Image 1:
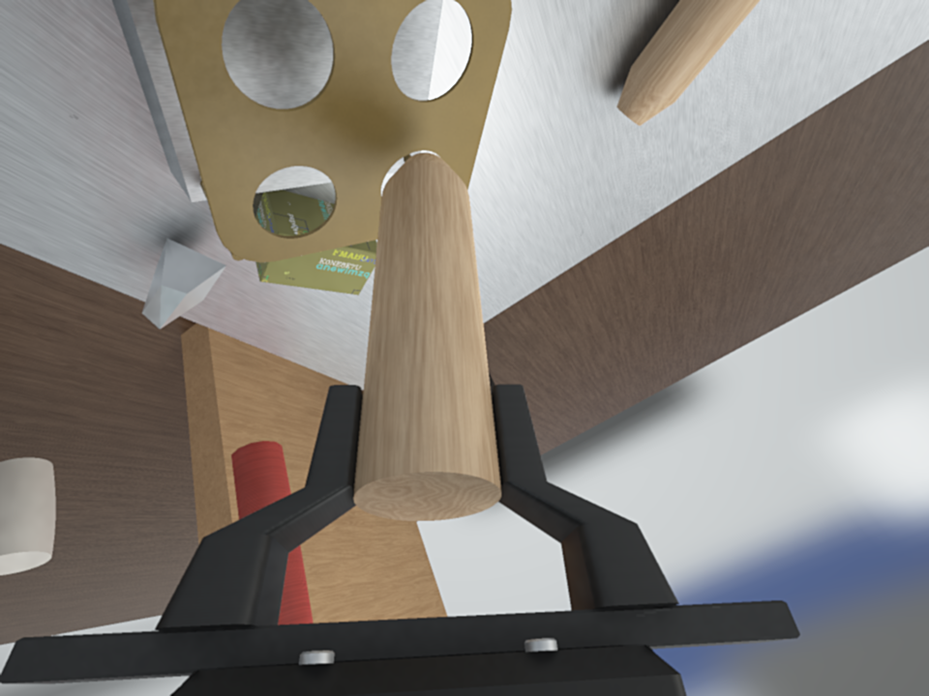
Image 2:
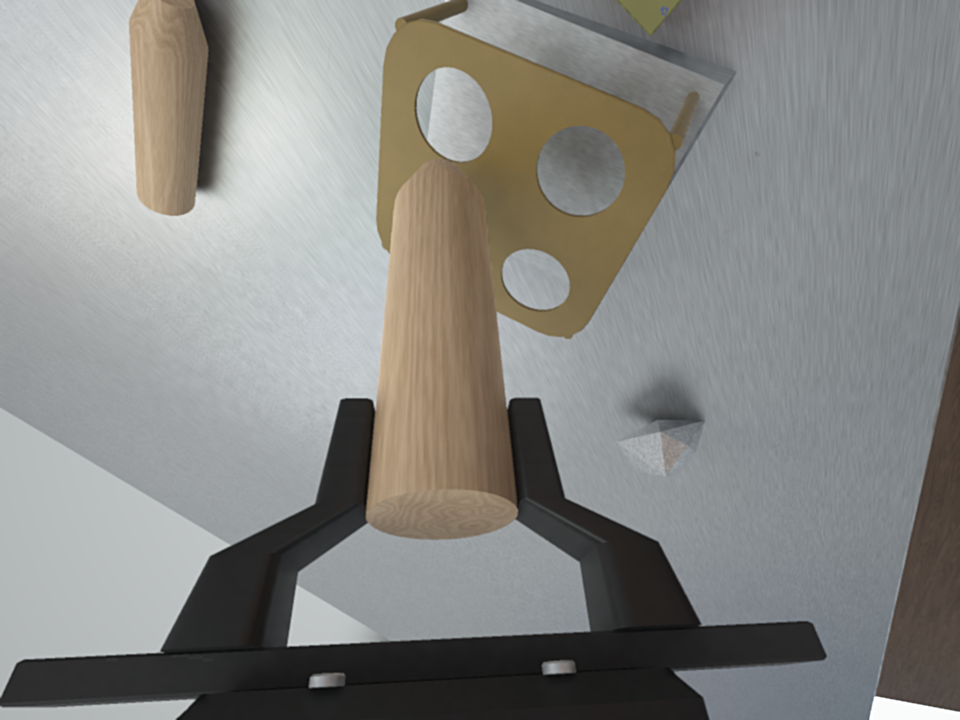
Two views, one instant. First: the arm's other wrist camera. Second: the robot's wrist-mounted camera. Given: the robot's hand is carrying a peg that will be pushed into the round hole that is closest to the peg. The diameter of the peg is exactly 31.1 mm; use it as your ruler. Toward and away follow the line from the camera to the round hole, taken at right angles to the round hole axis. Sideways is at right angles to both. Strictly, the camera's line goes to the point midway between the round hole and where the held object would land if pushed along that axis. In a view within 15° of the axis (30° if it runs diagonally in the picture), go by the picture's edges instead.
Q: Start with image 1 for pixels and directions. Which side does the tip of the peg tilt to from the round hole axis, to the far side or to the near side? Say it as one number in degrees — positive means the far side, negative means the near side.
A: 20

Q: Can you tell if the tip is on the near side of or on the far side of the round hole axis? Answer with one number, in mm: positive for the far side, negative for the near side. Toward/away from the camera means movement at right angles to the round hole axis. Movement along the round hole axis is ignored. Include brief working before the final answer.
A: Image 1: tip at (425, 174), round hole at (414, 185)
Image 2: tip at (439, 181), round hole at (452, 118)
Let g be the gap along the axis, d the offset away from image 1's camera, and s the offset to the right in image 1
s ≈ 6.1 mm
In image 1 it looks -0.4 mm out along the axis: 0.71 g + 0.7 d - 0.01 s = -0.4
In image 2 it looks 14.8 mm across the axis (down is positive): -0.99 d - 0.13 s = 14.8
Solving: g = 15.1 mm, d = -15.8 mm
Answer: -15.8
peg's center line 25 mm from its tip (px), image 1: (426, 215)
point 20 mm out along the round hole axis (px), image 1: (437, 215)
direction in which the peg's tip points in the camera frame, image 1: [-0.05, -0.81, 0.59]
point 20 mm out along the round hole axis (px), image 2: (425, 137)
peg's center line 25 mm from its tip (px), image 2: (440, 224)
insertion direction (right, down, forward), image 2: [0.42, -0.66, 0.62]
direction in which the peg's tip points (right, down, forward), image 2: [-0.05, -0.81, 0.59]
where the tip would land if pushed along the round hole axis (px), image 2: (458, 166)
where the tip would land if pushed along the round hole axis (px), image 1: (407, 152)

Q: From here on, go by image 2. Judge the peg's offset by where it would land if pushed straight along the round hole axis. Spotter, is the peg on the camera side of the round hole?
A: No

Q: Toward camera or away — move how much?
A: 9.0 mm toward the camera.

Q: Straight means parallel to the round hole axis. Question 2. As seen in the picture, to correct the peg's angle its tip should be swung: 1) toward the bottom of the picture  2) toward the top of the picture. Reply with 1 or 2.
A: 1

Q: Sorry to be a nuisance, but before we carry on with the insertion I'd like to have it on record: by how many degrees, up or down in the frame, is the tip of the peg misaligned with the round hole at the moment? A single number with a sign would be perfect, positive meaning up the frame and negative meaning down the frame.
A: +23°

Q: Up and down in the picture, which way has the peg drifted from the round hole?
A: Down

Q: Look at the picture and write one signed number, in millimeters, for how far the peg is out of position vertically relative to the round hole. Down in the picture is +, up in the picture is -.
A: +14.2 mm
